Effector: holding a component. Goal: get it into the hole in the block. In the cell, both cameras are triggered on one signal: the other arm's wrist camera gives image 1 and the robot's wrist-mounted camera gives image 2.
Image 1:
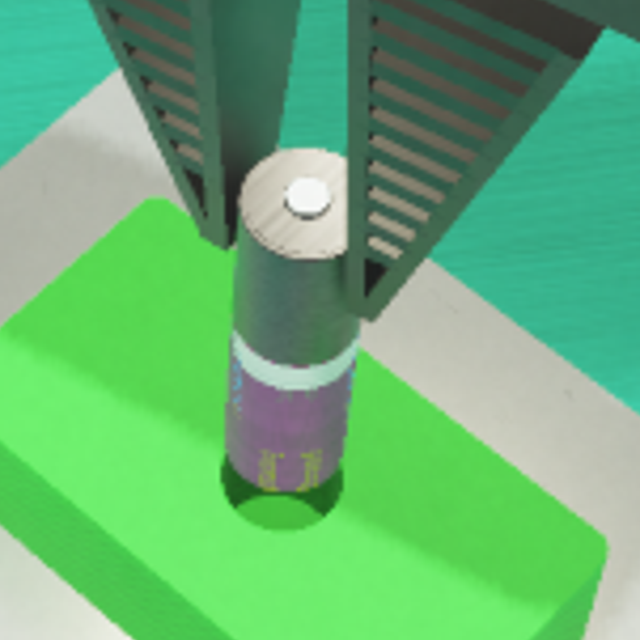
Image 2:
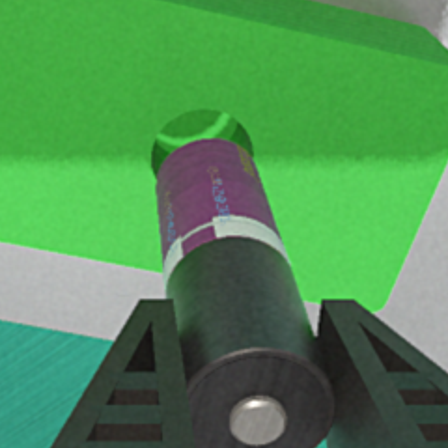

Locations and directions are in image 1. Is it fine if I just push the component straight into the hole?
Yes. It's lined up and straight, so push it straight in.
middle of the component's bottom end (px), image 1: (284, 440)
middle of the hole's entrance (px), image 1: (281, 477)
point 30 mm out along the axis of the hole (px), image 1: (293, 346)
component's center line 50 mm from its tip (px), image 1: (307, 201)
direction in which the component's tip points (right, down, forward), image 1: [0.02, 0.58, 0.81]
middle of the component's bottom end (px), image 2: (207, 186)
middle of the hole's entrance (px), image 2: (202, 158)
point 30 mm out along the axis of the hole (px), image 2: (222, 257)
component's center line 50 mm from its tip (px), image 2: (256, 416)
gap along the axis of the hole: 9.2 mm
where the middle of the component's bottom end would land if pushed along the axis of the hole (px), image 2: (202, 160)
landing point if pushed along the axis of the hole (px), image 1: (281, 478)
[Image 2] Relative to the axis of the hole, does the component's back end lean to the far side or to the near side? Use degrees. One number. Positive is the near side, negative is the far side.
-0.1
